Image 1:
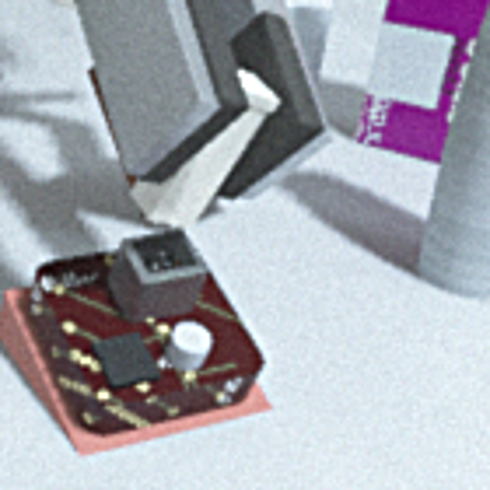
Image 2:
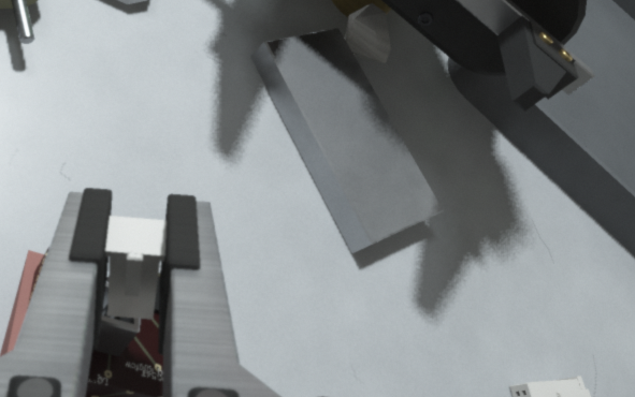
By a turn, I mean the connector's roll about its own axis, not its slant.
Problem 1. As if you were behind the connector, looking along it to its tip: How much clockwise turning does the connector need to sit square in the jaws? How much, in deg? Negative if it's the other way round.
-1
